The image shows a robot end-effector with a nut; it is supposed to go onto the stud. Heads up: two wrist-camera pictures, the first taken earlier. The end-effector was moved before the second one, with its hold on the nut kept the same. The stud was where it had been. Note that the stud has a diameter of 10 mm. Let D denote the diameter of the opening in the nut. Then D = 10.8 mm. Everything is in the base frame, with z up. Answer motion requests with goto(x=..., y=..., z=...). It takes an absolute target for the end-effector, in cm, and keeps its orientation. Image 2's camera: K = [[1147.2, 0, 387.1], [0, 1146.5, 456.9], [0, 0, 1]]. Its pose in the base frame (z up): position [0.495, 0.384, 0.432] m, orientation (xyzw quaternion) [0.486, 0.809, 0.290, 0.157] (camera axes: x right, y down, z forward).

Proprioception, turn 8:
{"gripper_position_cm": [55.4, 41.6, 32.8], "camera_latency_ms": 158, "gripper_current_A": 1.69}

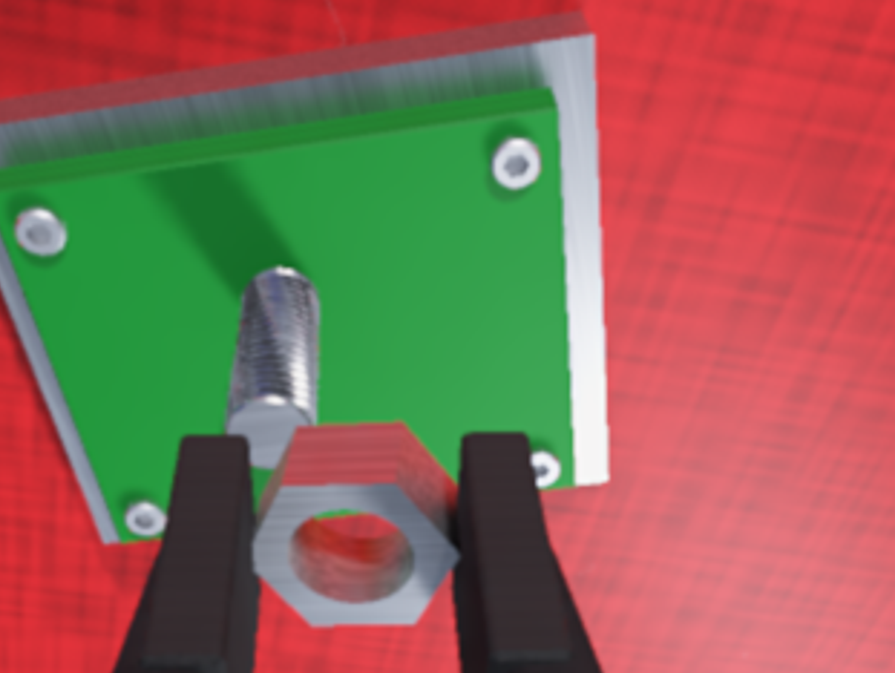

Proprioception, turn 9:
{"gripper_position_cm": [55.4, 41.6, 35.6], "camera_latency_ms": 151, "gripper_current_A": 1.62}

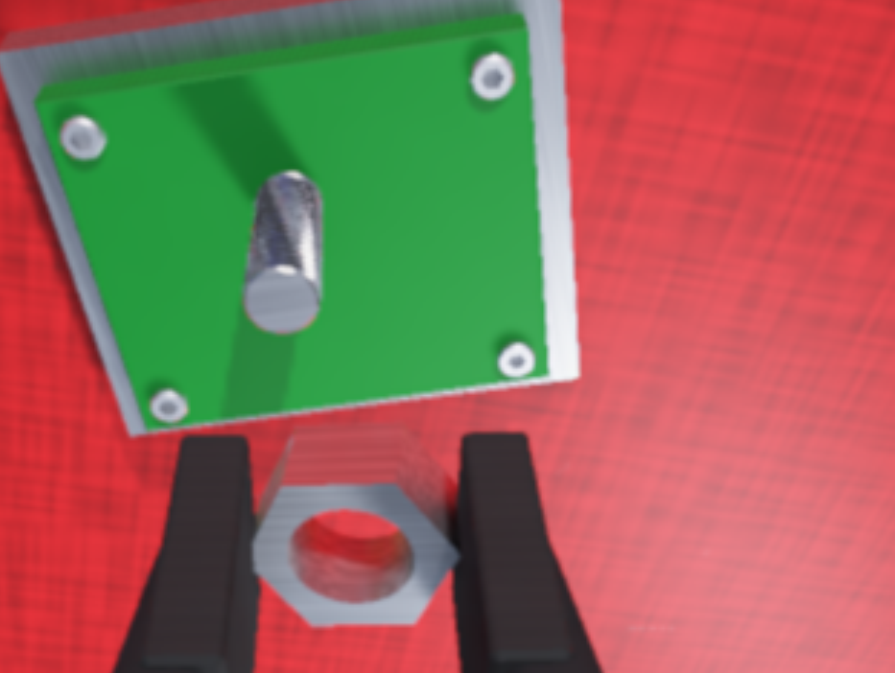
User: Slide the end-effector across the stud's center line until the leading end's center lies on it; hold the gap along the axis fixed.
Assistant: goto(x=56.6, y=41.1, z=35.6)

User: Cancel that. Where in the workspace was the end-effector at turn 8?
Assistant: [55.4, 41.6, 32.8]

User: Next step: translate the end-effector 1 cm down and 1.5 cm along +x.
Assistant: goto(x=56.9, y=41.6, z=34.6)
